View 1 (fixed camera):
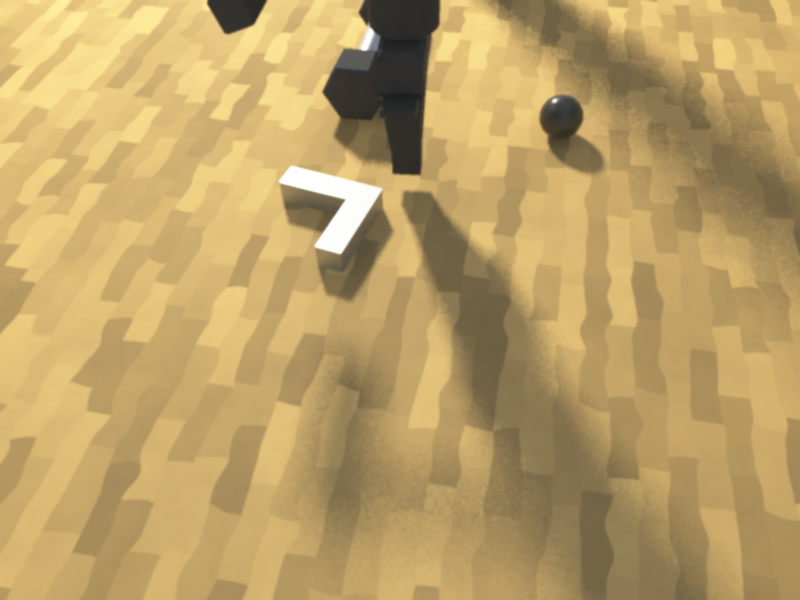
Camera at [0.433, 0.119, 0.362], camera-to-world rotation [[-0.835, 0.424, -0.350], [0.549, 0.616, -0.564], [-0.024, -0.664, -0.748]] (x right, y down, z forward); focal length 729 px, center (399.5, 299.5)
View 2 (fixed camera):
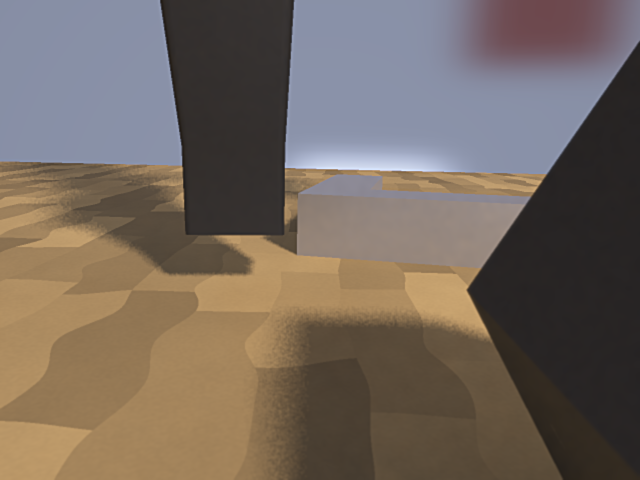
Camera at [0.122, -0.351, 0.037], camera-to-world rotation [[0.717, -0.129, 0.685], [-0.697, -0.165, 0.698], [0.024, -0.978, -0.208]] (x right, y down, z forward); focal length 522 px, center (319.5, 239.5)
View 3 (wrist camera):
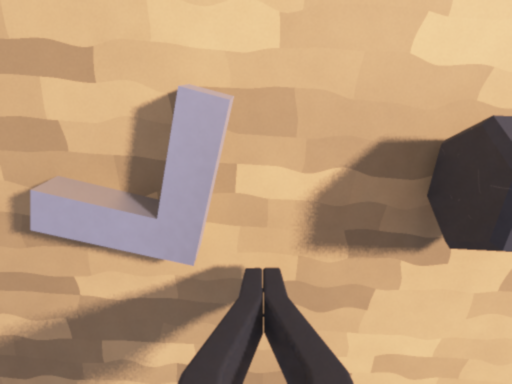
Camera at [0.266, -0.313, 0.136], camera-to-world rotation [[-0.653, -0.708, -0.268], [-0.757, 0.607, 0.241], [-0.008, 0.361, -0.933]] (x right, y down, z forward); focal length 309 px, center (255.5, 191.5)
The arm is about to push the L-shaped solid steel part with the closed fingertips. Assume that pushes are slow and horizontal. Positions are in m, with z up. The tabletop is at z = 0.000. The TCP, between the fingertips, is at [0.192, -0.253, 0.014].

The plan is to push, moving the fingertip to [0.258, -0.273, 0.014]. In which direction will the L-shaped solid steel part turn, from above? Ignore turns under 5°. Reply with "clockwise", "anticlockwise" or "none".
anticlockwise
